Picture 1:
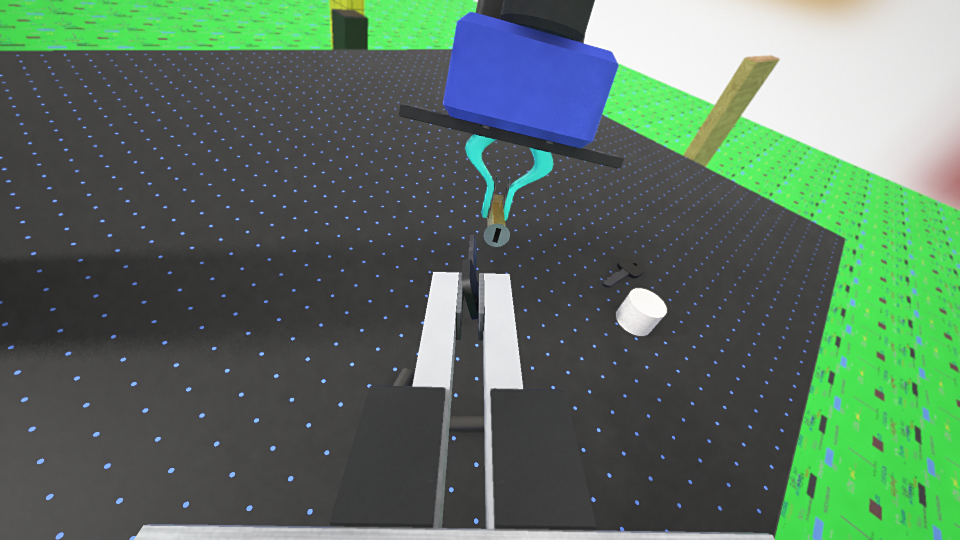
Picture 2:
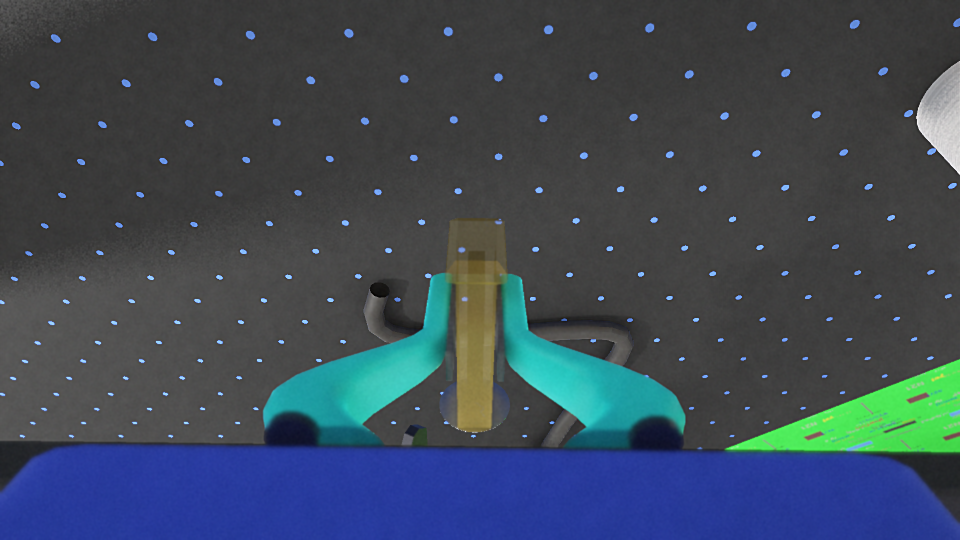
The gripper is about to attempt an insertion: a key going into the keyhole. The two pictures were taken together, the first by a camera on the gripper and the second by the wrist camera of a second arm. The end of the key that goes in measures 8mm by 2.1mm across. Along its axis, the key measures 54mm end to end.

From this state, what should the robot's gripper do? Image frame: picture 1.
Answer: Roll the key 25.1 degrees clockwise, as seen from its tail end. Move the key 12 mm right and 4 mm farther from the camera. Then guide it straight in.
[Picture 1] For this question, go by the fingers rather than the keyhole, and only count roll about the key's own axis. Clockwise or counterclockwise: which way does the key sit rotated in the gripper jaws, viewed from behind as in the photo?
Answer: Counterclockwise
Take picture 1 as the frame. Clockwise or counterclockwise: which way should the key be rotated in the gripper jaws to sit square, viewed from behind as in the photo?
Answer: Clockwise
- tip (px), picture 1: (473,237)
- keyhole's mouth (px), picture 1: (496,235)
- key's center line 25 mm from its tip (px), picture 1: (472,263)
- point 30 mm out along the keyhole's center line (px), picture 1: (499,266)
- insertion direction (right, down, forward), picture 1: [0.00, -0.56, 0.83]
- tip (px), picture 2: (411,430)
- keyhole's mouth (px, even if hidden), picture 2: (474,403)
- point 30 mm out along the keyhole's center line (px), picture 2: (473,491)
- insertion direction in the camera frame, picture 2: [0.01, -0.81, -0.59]
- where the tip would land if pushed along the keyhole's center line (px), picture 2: (409,404)
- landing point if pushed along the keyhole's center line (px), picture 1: (473,229)
